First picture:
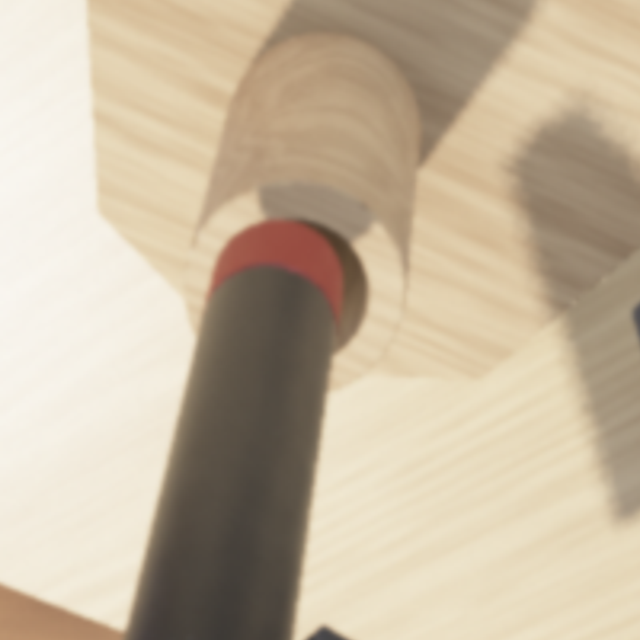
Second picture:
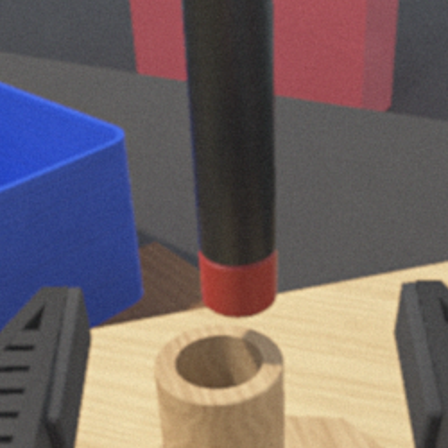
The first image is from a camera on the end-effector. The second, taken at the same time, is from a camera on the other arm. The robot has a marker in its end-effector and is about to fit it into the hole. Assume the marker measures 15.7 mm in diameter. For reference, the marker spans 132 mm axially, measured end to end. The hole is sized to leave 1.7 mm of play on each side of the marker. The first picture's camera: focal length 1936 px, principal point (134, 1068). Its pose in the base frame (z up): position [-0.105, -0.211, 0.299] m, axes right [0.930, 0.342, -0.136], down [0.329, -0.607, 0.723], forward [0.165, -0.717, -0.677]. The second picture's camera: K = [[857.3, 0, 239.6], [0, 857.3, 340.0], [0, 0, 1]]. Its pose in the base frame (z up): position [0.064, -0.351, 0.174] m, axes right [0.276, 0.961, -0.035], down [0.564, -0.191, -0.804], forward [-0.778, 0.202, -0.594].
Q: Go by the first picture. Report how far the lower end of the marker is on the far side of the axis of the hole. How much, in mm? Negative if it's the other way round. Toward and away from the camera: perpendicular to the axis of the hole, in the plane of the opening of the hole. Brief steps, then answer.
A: The first picture: leading end at (277, 282), hole at (293, 295)
The second picture: leading end at (239, 299), hole at (218, 361)
Let g be the gap along the axis, d the offset away from the first picture's camera, and s the offset to the right in the first picture
s ≈ -2.2 mm
In the first picture it looks -1.1 mm out along the axis: 0.43 g + 0.9 d + 0.01 s = -1.1
In the second picture it looks 12.7 mm out along the axis: 0.79 g - 0.27 d - 0.55 s = 12.7
Solving: g = 12.2 mm, d = -7.0 mm
So: -7.0
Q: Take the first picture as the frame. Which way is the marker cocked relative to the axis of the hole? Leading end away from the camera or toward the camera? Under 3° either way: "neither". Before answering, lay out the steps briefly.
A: If it were straight, the marker would be seen about 25° from end-on
It's seen about 25° from end-on
Its back end leans 25 - 25 = 0°
So: neither
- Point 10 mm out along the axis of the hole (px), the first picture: (287, 332)
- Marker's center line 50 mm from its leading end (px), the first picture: (235, 502)
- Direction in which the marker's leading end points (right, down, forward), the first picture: [0.14, -0.72, 0.68]
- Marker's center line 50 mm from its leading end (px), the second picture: (230, 65)
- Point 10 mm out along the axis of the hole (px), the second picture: (216, 323)
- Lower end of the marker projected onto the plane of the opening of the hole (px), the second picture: (241, 345)
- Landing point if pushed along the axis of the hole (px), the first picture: (286, 237)
